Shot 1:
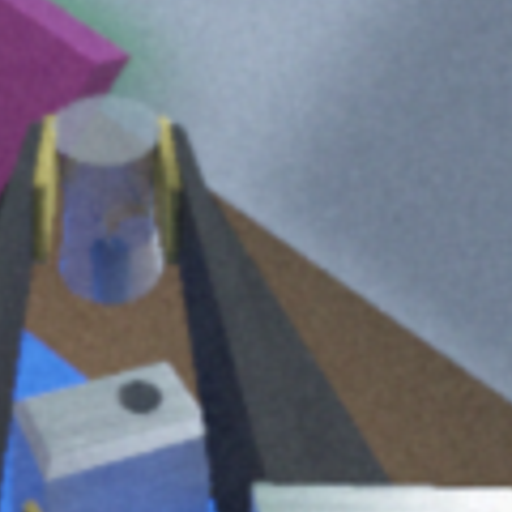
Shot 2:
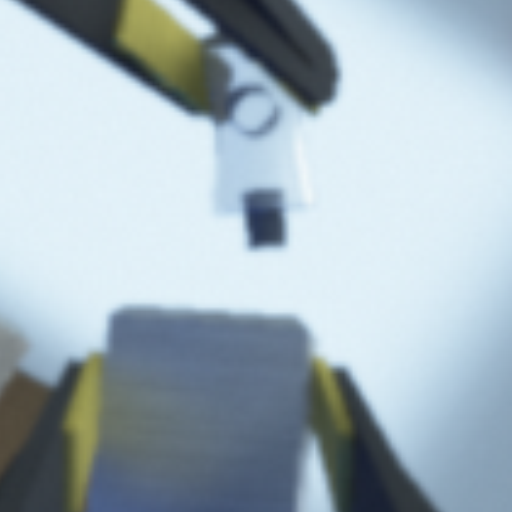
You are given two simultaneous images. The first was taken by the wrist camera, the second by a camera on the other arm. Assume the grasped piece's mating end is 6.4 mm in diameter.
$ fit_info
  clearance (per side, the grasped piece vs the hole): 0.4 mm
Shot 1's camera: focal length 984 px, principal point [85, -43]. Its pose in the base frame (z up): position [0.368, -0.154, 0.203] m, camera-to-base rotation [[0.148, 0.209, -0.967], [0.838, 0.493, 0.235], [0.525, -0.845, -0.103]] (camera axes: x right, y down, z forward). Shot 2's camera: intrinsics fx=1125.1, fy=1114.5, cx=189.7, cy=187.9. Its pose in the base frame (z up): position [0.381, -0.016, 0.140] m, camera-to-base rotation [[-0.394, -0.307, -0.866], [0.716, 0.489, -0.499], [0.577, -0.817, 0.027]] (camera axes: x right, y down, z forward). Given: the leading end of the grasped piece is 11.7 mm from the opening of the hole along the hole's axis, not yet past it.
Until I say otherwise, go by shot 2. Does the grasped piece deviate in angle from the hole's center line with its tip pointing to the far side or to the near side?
Far side
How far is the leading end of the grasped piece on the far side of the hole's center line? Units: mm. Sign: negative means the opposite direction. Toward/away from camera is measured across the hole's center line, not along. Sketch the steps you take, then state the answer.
Shot 2: tip at [267, 249], hole at [254, 317]
Shot 1: tip at [112, 291], hole at [139, 396]
Let g be the gap along the axis, d the offset away from shot 2's camera, and s the offset to the right in shot 2
s ≈ 1.1 mm
In shot 2 it looks 10.4 mm out along the axis: 0.99 g - 0.11 d = 10.4
In shot 1 it looks 15.1 mm out along the axis: 0.76 g + 0.53 d + 0.37 s = 15.1
Solving: g = 11.7 mm, d = 10.9 mm
Answer: 10.9
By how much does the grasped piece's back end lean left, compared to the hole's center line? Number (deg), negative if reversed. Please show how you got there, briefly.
Tip at [267, 249]
20 mm back along its center line: [257, 118]
If it were straight, that would be at [277, 121]
The difference has a component of 20.1 px left
At about 6.58 px/mm, that's 20.1 / 6.58 = 3.1 mm
Its back end leans asin(3.1 / 20) = 9° that way, so its tip points right
Answer: 9
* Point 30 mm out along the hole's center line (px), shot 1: [148, 225]
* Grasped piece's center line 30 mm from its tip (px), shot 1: [106, 142]
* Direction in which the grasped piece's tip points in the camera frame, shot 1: [0.04, 0.88, 0.47]
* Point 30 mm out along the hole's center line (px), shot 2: [271, 111]
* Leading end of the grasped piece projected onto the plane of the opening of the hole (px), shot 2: [261, 326]
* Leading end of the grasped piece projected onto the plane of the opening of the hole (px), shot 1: [109, 352]
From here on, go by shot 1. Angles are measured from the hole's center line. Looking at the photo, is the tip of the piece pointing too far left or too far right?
It's pointing too far right.
